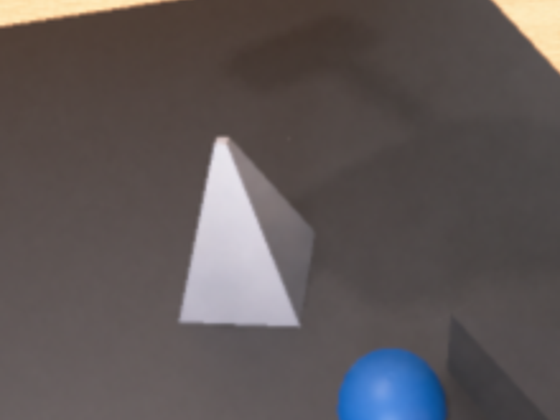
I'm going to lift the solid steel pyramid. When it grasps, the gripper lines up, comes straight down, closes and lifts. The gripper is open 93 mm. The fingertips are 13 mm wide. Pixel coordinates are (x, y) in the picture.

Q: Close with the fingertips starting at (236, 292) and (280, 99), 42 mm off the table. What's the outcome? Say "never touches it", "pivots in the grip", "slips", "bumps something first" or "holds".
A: holds
